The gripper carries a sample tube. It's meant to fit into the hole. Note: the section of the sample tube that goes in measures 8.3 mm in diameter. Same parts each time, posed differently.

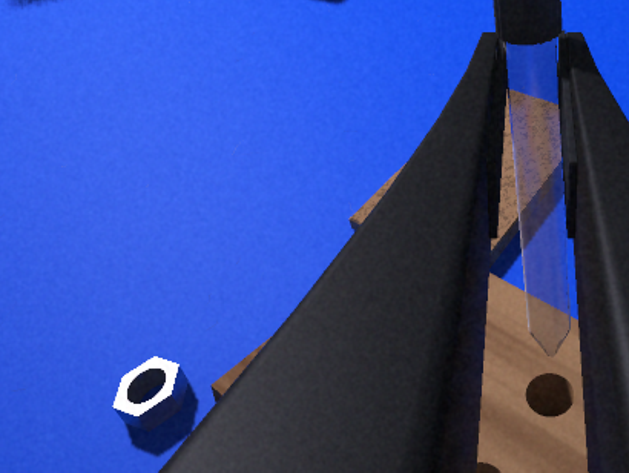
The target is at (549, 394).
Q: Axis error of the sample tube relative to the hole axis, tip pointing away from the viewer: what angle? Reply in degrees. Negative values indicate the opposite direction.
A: 0

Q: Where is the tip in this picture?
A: (551, 352)

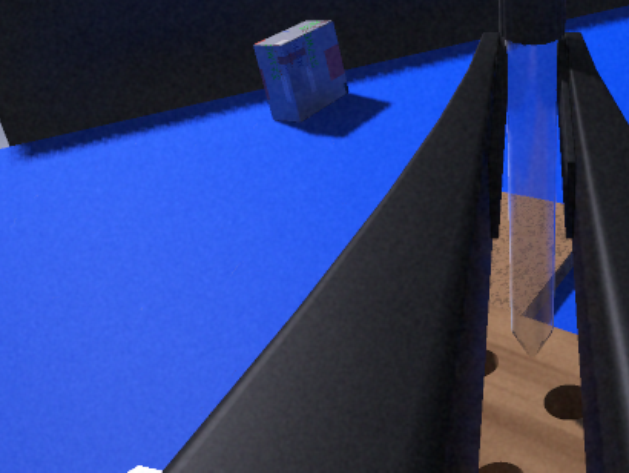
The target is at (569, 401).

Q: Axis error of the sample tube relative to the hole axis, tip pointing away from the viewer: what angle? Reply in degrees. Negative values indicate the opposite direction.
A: 16

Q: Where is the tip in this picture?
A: (532, 352)

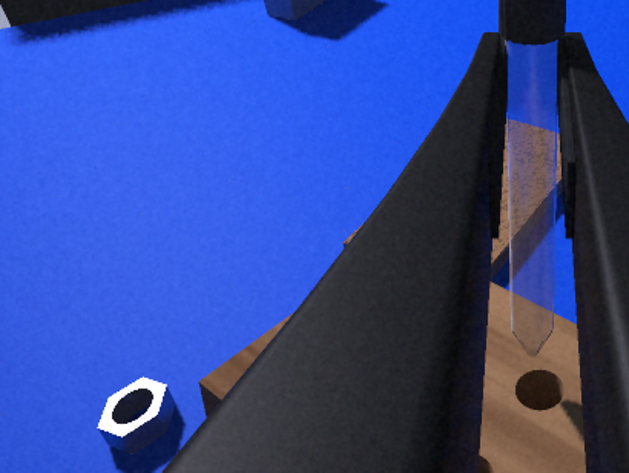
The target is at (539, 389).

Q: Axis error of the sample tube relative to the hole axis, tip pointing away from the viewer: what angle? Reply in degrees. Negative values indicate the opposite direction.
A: 5

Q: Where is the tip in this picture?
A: (532, 352)

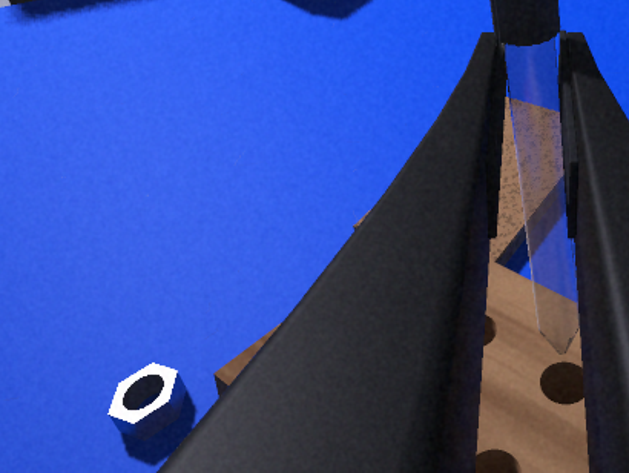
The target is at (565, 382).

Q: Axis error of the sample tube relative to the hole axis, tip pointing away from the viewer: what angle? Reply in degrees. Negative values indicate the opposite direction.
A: 4

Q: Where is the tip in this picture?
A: (561, 350)
